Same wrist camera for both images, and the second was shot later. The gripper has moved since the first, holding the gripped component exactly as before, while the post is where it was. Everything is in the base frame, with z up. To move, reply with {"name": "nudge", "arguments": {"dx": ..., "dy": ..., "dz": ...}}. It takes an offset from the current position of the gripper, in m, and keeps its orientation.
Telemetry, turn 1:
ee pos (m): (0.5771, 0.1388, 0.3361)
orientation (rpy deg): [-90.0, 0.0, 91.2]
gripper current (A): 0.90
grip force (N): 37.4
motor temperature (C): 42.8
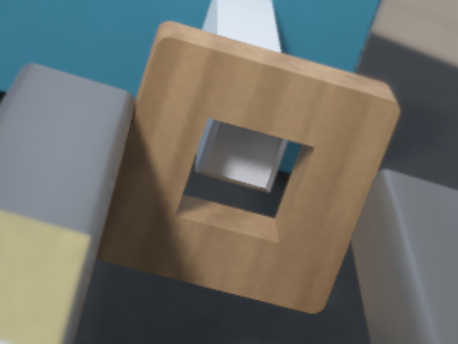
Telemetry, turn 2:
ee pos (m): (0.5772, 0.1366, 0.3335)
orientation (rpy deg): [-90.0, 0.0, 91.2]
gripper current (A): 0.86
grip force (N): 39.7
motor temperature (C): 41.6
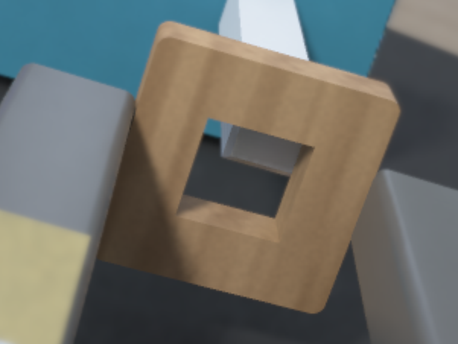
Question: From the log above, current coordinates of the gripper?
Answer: (0.5772, 0.1366, 0.3335)
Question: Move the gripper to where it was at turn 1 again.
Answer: {"name": "nudge", "arguments": {"dx": -0.0001, "dy": 0.0022, "dz": 0.0026}}
